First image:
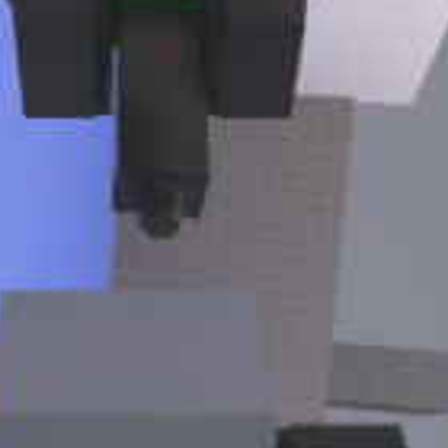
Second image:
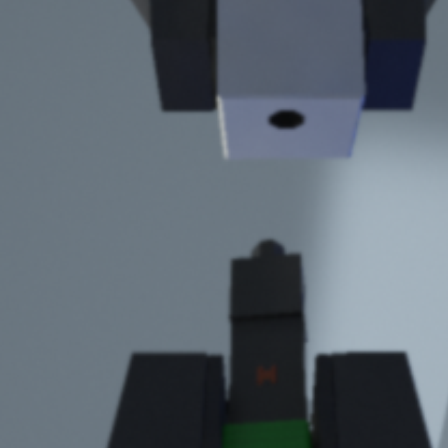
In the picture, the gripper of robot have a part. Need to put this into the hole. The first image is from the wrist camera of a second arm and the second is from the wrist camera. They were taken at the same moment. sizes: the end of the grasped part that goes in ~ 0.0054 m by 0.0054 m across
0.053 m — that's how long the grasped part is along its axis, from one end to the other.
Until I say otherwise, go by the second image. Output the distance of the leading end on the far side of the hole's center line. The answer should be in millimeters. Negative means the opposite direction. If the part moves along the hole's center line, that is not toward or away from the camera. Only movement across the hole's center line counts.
-2.5
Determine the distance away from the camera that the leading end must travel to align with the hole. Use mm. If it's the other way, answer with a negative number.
2.5
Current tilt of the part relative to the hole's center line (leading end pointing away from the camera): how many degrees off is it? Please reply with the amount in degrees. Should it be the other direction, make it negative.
24
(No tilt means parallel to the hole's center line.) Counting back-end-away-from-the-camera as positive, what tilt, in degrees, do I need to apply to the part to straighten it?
24 degrees
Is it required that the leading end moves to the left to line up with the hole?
no
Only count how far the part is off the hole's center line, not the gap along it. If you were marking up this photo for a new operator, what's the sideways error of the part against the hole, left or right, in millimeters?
Left, 3.2 mm
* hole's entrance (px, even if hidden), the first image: (133, 350)
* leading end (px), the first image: (160, 227)
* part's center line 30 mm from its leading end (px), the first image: (158, 49)
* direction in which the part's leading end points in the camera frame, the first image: [0.00, 0.85, -0.53]
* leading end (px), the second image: (268, 248)
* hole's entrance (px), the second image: (286, 120)
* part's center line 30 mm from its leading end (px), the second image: (269, 409)
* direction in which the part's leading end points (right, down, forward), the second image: [-0.01, -0.79, 0.61]
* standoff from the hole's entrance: 23.8 mm
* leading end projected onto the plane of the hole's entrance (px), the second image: (267, 112)
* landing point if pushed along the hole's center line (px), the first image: (167, 328)
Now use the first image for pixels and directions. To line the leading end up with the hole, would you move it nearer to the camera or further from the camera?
further
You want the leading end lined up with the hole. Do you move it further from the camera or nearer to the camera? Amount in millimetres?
further, 2.3 mm
